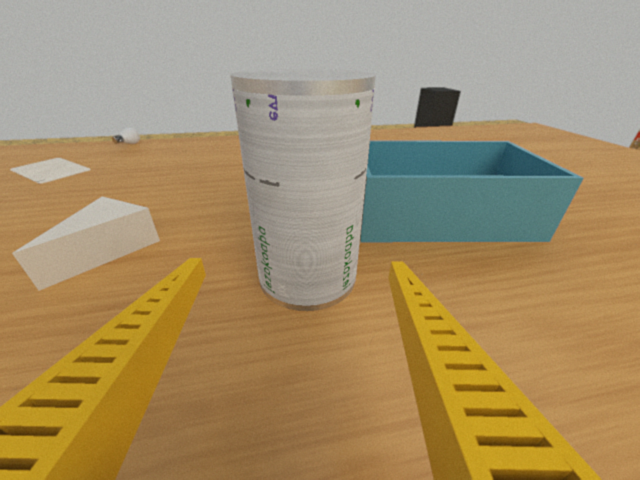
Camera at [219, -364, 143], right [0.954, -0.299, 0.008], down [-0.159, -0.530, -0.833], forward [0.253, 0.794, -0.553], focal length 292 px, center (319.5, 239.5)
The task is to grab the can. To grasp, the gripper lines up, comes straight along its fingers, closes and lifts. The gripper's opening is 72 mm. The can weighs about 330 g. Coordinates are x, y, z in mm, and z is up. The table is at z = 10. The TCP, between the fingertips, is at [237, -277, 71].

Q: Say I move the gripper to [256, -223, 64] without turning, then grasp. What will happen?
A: It's held firmly, and lifts cleanly.

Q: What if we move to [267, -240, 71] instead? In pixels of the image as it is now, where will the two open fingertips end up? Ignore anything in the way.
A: [265, 212] and [404, 214]

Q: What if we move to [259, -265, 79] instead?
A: [253, 224] and [423, 227]

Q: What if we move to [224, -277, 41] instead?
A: [186, 327] and [352, 330]

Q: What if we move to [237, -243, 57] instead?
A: [210, 247] and [352, 249]
